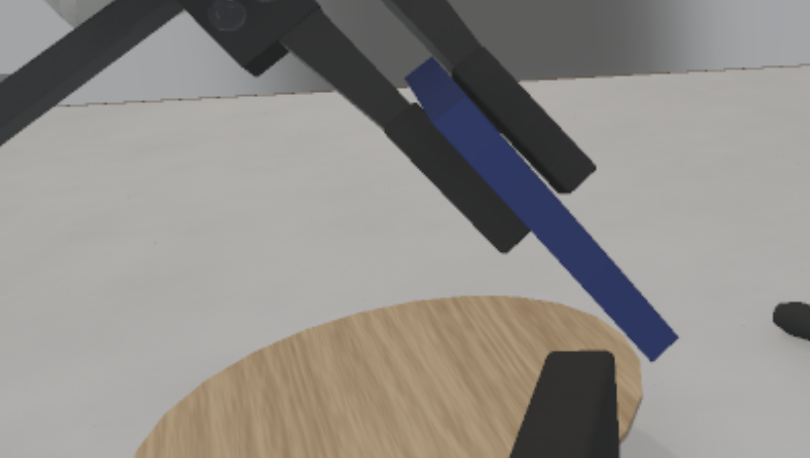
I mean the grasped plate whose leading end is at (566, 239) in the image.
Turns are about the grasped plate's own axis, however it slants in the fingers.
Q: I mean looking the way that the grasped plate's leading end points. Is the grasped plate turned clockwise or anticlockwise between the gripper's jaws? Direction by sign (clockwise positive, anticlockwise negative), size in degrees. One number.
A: 0
